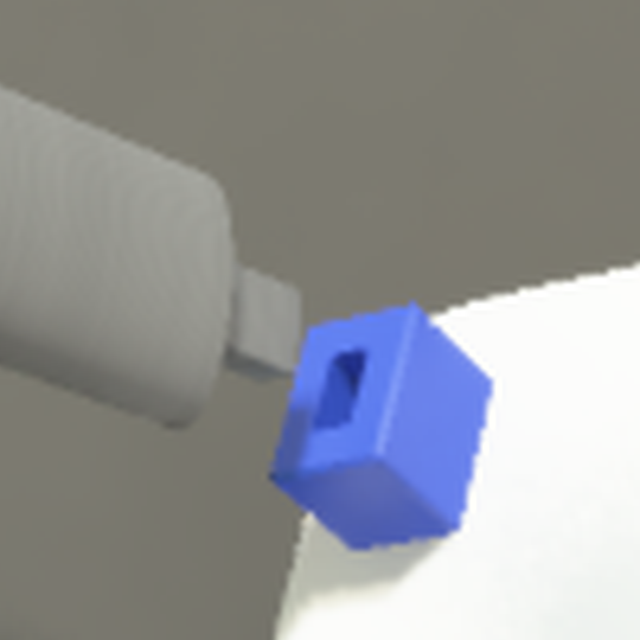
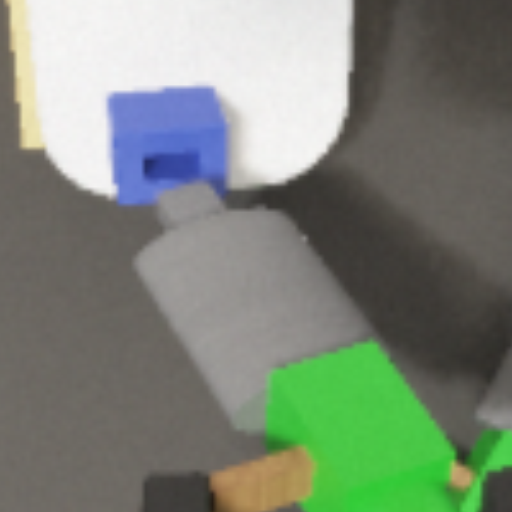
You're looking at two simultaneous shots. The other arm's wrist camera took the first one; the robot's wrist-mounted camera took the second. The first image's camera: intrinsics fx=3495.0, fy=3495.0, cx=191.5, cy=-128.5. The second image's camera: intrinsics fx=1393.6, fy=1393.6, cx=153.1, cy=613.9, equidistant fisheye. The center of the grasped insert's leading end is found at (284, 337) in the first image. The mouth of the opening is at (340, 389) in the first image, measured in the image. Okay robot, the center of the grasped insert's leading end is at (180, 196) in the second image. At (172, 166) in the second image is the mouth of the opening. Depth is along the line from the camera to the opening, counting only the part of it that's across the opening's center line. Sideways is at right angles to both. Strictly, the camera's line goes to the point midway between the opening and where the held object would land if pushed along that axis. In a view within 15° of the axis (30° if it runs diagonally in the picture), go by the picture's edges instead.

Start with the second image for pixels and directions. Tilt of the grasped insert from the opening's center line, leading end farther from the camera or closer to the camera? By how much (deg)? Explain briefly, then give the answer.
Leading end at (180, 196)
30 mm back along its center line: (310, 382)
If it were straight, that would be at (227, 374)
The difference has a component of 37.0 px farther from the camera
At about 8.23 px/mm, that's 37.0 / 8.23 = 4.5 mm
Its rear end leans asin(4.5 / 30) = 9° that way, so its leading end points closer to the camera
Final answer: Closer, 9°

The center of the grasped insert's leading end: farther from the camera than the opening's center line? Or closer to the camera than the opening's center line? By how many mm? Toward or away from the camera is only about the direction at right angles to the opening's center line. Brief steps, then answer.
The second image: leading end at (180, 196), opening at (172, 166)
The first image: leading end at (284, 337), opening at (340, 389)
Let g be the gap along the axis, d the offset away from the second image's camera, and s the offset to the right in the second image
s ≈ -0.1 mm
In the second image it looks 3.3 mm out along the axis: 0.53 g + 0.85 d = 3.3
In the first image it looks 5.0 mm out along the axis: 0.79 g + 0.38 d - 0.48 s = 5.0
Solving: g = 6.3 mm, d = 0.0 mm
Final answer: 0.0 mm

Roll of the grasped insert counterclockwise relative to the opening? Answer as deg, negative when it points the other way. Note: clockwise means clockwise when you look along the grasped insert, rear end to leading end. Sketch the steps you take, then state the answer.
Across its leading end, its midline runs from (156, 202) to (203, 190)
Matched to the opening, that would run from (156, 202) to (203, 190)
So it's rolled about 0°
Final answer: 0

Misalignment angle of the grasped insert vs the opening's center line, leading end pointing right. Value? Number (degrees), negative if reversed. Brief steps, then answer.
Leading end at (180, 196)
30 mm back along its center line: (310, 382)
If it were straight, that would be at (227, 374)
The difference has a component of 79.7 px right
At about 10.98 px/mm, that's 79.7 / 10.98 = 7.3 mm
Its rear end leans asin(7.3 / 30) = 14° that way, so its leading end points left
Final answer: -14

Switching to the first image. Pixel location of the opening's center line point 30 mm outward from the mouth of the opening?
(58, 132)

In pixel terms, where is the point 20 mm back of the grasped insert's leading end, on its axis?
(58, 247)

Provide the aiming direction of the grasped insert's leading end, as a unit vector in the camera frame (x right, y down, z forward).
[0.73, 0.36, 0.59]

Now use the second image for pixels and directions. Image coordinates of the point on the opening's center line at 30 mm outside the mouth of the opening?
(216, 331)

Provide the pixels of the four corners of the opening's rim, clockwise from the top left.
(143, 156), (200, 150), (201, 176), (144, 181)

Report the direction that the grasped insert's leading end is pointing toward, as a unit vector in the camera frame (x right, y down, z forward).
[-0.39, -0.76, 0.53]

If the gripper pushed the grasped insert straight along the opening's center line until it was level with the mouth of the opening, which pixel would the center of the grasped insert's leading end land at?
(172, 166)

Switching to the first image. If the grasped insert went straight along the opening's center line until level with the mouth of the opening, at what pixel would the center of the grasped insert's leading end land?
(340, 388)
